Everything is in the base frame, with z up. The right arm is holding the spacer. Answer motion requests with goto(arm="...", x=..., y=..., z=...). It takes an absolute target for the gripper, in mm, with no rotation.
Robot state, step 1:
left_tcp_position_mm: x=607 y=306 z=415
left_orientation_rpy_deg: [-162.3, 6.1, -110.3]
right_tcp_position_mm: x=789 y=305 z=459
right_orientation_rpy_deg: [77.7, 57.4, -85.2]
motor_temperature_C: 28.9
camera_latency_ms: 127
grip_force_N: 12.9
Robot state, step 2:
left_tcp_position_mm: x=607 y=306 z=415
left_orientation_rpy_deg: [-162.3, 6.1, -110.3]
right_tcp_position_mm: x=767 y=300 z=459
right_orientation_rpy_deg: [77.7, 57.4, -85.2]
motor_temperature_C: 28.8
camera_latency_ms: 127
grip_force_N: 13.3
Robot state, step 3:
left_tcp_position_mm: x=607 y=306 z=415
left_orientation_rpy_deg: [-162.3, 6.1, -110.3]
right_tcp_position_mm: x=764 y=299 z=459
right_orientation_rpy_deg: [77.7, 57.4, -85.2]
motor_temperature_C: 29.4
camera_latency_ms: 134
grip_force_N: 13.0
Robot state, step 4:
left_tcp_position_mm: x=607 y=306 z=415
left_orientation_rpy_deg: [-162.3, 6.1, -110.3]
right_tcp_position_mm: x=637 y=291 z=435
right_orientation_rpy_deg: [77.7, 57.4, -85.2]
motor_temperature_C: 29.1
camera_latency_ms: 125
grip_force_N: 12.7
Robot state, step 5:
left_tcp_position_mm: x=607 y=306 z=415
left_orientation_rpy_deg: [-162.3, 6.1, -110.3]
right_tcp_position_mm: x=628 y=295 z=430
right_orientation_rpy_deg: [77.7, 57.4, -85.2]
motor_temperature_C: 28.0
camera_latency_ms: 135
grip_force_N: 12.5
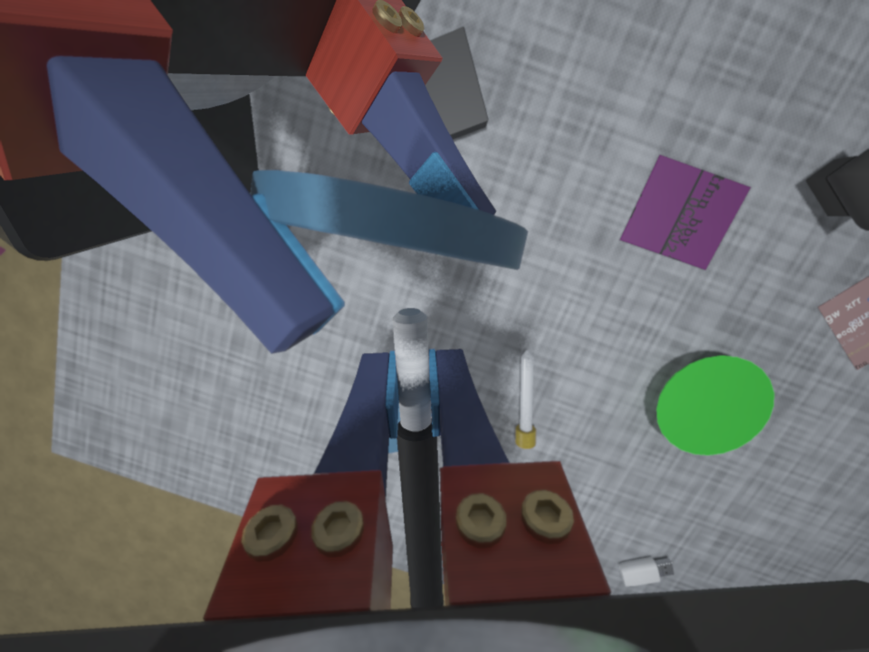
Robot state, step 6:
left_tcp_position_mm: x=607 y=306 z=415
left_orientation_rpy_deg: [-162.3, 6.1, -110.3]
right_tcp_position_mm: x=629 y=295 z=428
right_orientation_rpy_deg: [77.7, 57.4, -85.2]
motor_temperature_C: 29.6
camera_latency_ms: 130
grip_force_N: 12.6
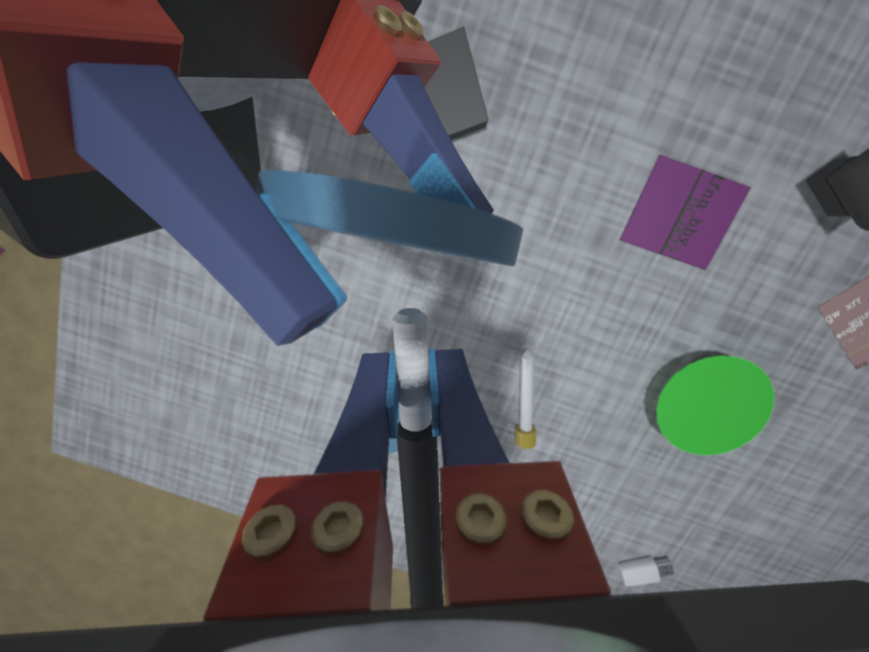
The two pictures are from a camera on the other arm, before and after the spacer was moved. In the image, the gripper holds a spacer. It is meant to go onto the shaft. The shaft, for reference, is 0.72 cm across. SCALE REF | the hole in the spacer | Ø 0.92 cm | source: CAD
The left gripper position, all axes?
x=607 y=306 z=415

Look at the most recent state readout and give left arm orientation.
[-162.3, 6.1, -110.3]

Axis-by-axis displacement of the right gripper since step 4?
x=-8 y=4 z=-7
